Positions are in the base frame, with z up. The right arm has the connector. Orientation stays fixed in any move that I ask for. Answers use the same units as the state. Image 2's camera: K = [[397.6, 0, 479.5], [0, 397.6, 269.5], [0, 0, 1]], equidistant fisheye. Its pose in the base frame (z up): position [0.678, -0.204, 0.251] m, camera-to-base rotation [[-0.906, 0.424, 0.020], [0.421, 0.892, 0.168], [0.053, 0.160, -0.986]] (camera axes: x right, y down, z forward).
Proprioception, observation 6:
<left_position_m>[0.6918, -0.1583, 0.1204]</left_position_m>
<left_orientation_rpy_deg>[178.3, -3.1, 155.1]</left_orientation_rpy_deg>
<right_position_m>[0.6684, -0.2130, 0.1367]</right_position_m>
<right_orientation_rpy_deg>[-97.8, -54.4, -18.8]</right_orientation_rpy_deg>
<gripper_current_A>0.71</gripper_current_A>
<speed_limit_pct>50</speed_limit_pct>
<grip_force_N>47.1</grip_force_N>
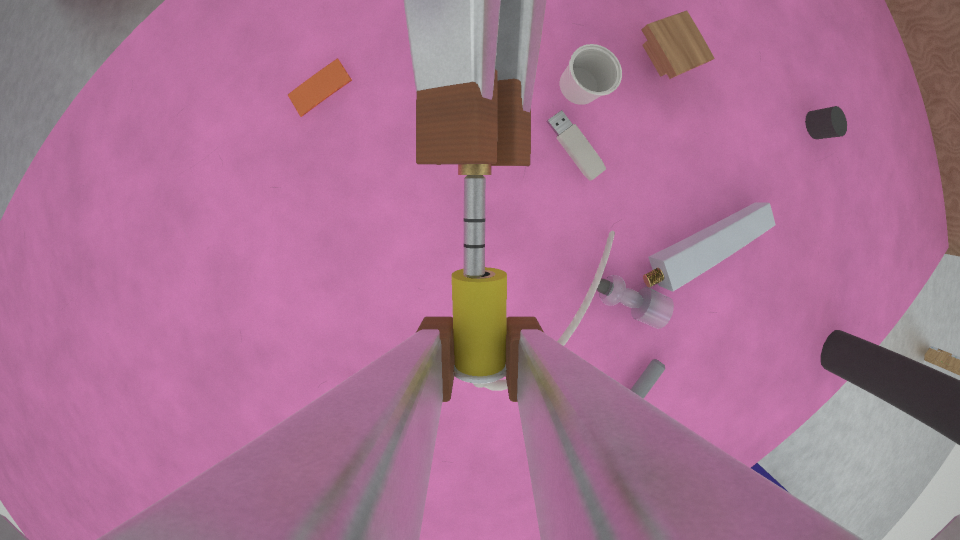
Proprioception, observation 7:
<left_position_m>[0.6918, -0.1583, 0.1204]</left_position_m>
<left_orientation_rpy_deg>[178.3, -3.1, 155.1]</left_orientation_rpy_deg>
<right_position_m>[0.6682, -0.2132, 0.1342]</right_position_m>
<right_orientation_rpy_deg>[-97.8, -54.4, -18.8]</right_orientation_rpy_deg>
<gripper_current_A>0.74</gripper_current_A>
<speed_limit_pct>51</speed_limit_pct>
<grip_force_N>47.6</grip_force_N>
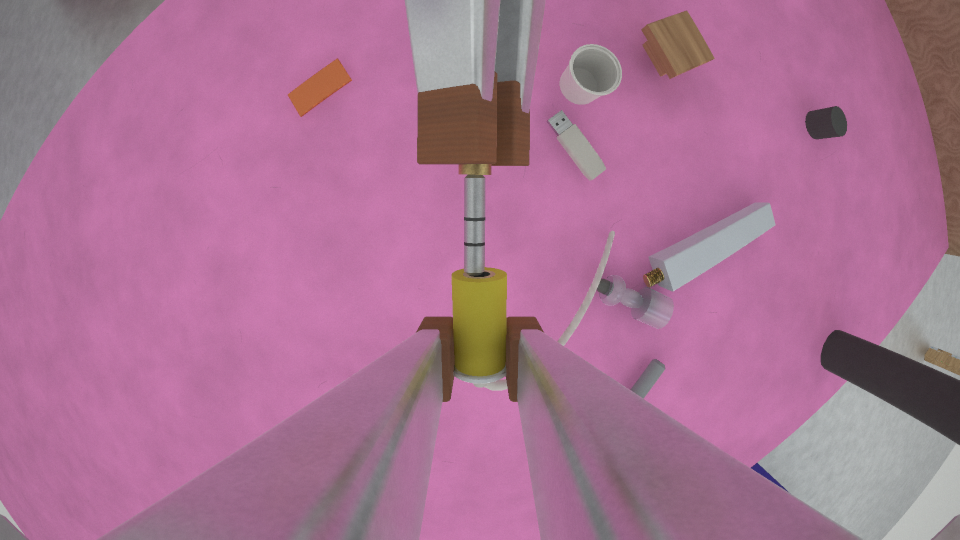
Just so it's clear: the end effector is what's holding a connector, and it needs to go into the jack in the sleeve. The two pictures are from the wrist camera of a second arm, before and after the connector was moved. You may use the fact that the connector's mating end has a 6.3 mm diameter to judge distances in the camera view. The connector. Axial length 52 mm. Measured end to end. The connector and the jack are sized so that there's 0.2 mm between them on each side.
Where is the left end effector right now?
[0.6918, -0.1583, 0.1204]
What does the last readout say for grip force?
47.6 N
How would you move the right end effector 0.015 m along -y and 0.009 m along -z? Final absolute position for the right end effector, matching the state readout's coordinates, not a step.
[0.6682, -0.2282, 0.1252]
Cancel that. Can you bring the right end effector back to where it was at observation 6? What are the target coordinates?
[0.6684, -0.2130, 0.1367]
